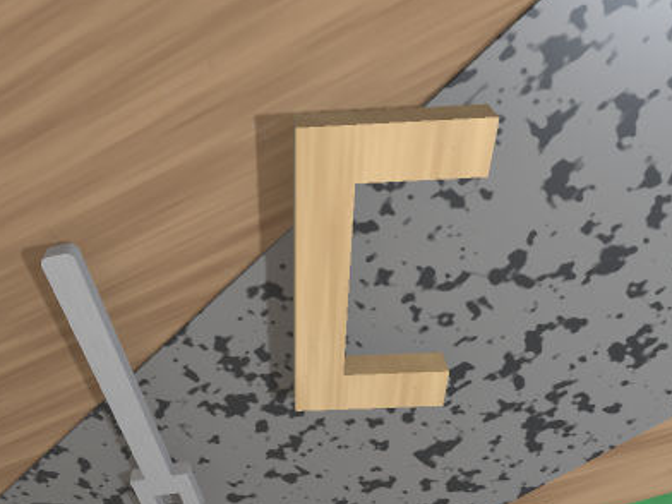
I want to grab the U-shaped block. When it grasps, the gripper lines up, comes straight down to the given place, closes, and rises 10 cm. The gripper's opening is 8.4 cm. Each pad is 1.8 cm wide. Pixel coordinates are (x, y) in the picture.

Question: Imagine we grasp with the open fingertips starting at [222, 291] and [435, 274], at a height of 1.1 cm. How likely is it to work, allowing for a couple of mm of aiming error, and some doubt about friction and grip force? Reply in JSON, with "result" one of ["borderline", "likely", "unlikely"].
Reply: {"result": "borderline"}
